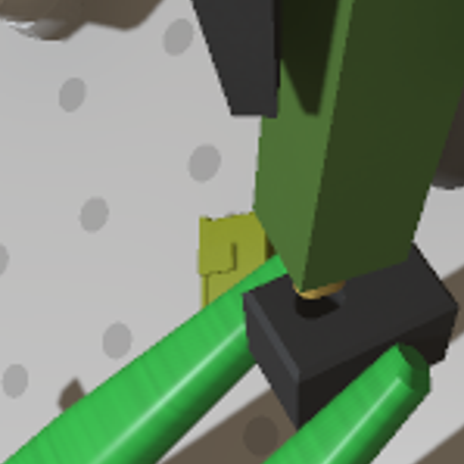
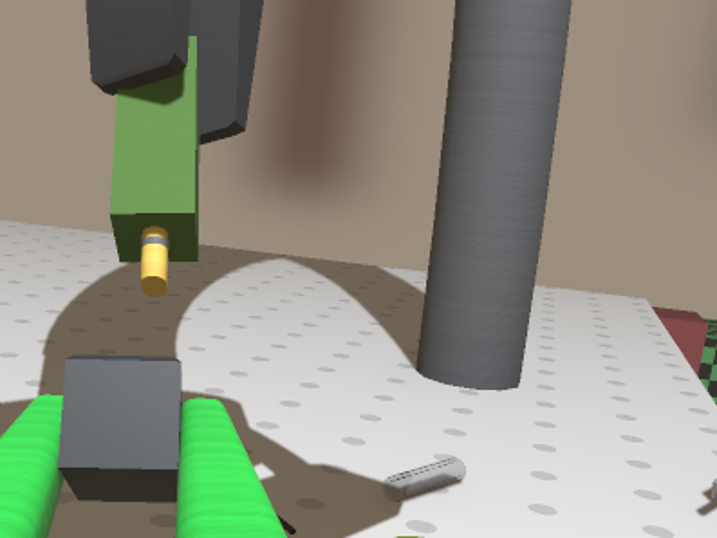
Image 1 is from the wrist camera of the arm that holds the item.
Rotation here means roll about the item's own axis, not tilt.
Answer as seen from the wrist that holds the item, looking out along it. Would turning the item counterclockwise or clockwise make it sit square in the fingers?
clockwise

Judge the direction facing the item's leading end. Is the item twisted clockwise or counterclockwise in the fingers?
clockwise

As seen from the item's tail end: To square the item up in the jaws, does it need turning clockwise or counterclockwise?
clockwise
